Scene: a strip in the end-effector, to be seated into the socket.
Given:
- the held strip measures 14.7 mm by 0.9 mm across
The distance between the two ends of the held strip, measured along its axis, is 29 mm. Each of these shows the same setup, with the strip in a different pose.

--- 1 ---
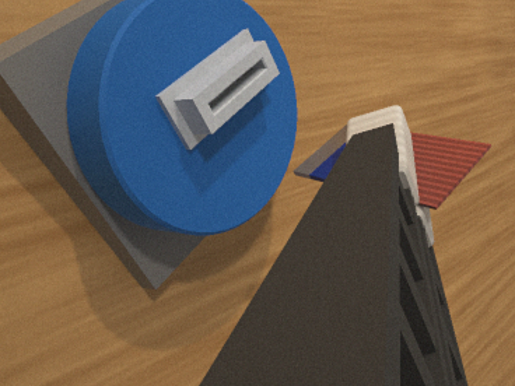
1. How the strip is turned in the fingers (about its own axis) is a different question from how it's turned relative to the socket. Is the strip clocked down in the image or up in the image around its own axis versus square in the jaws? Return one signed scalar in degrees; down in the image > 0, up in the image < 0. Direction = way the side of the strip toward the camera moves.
0

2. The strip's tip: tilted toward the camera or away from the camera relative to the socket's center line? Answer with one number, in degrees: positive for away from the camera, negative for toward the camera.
9

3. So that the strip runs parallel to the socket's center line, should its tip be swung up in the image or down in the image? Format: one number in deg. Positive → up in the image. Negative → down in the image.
-6

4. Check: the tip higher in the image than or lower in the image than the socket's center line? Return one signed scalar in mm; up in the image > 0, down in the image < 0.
-11.4

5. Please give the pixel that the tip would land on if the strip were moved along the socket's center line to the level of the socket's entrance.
(255, 146)

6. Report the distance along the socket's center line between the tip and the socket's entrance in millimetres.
16.2 mm

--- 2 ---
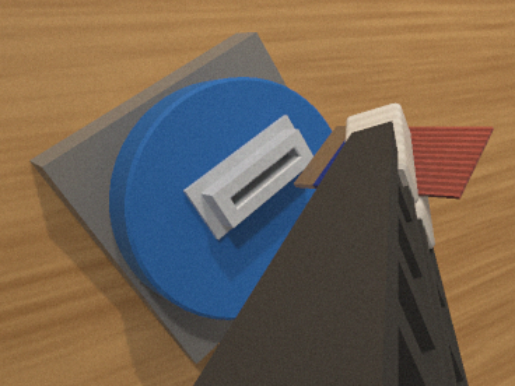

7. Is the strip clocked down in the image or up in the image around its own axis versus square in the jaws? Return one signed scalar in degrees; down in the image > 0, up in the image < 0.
5

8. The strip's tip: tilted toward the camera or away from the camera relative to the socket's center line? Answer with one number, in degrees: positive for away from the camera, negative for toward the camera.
-16

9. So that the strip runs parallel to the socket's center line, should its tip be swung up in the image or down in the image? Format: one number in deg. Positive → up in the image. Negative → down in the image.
2

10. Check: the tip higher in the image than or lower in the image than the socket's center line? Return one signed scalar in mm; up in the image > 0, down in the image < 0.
4.6

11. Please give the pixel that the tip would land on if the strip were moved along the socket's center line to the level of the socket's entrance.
(277, 152)

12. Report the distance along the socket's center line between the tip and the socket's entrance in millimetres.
13.1 mm

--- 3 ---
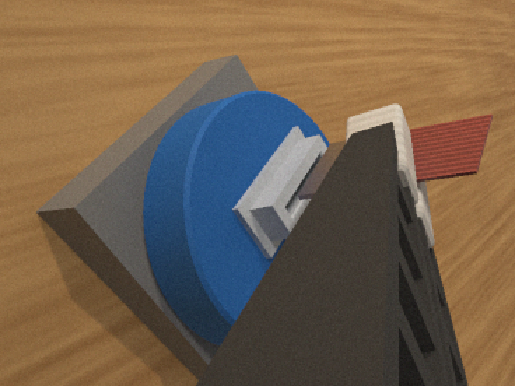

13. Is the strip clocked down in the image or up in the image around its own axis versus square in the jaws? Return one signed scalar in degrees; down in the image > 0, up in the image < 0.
-1

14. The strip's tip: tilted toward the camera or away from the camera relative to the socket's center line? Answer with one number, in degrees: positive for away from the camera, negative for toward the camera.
-2

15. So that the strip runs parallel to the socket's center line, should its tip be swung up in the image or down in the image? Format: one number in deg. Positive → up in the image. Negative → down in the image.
-3

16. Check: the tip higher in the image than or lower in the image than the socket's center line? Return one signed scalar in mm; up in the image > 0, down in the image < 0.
1.9

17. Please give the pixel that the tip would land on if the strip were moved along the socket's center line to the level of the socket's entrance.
(288, 176)

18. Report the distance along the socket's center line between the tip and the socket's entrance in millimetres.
5.9 mm

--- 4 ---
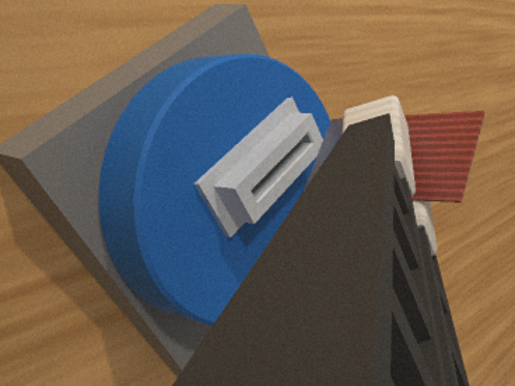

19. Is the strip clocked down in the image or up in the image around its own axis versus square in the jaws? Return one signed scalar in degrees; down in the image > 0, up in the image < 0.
24

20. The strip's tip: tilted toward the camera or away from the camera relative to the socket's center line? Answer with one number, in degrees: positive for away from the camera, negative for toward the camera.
2

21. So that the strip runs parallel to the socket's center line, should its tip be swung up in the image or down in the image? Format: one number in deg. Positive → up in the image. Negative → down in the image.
3

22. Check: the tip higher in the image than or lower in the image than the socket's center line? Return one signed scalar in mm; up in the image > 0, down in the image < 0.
1.9

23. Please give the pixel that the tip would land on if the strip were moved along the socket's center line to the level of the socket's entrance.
(305, 155)

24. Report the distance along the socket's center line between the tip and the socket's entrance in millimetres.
3.0 mm

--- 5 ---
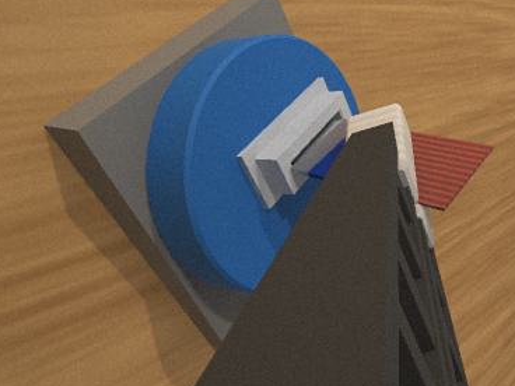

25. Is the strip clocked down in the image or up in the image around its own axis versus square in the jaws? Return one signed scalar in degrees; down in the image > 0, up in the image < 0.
0

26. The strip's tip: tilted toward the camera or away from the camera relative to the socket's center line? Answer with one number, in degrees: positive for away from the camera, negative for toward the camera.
3

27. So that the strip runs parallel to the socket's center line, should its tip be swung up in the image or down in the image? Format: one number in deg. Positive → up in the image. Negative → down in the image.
-8

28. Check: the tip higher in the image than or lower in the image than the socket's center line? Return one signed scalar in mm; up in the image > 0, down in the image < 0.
-0.7

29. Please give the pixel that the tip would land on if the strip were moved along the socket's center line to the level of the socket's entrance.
(313, 144)

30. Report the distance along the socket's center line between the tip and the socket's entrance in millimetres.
1.1 mm

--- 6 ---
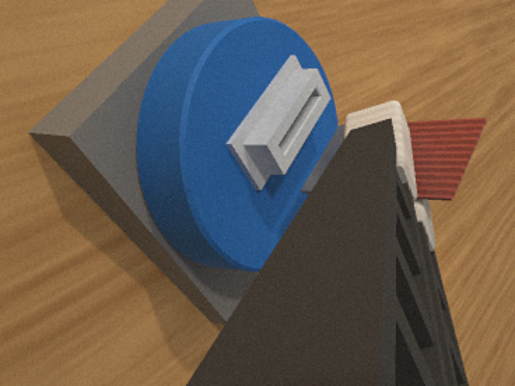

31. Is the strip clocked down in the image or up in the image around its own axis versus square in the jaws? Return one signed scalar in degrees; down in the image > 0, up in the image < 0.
14

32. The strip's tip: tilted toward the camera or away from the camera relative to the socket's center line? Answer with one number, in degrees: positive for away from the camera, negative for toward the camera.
13

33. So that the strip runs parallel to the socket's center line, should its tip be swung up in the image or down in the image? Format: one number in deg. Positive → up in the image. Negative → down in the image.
1

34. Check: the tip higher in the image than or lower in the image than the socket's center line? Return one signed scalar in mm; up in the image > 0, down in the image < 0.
-6.9

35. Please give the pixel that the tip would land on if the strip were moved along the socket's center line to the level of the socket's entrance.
(294, 158)

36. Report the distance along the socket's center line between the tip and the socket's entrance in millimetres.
5.7 mm

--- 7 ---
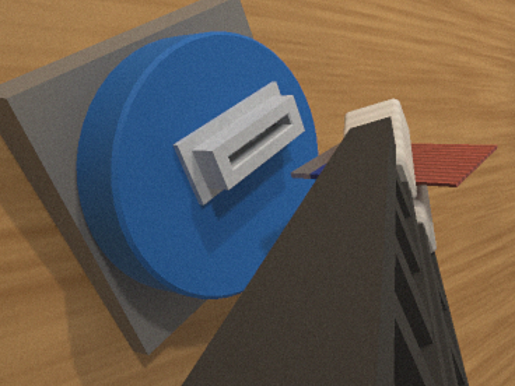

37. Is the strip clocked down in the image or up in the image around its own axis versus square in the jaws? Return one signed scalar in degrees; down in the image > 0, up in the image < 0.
-15

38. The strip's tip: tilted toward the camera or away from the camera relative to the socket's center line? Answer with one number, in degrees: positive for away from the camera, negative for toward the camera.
0

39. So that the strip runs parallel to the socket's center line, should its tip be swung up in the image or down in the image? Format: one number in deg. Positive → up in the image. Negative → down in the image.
0

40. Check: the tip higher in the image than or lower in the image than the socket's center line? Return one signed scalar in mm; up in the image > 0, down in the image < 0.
-2.9

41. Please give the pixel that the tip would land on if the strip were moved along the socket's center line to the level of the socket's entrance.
(282, 157)

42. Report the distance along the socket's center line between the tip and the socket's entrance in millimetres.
8.3 mm

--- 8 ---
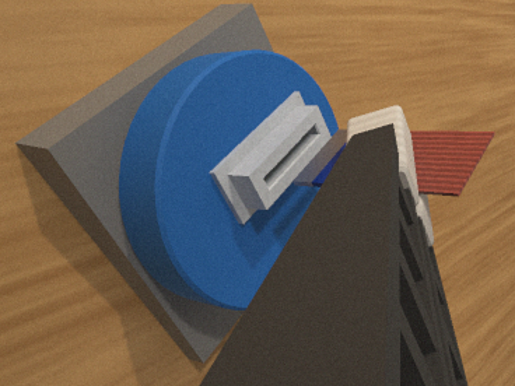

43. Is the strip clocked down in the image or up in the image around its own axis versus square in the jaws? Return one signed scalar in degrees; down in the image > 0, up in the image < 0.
0

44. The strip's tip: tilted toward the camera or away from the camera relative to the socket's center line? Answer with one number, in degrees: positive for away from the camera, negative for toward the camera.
0

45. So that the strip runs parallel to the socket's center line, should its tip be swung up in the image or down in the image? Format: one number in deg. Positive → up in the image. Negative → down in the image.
0

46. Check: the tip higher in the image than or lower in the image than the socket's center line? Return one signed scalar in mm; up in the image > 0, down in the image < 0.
0.0

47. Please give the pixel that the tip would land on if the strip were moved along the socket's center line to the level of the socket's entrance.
(293, 155)

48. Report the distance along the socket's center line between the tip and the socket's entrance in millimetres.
5.4 mm
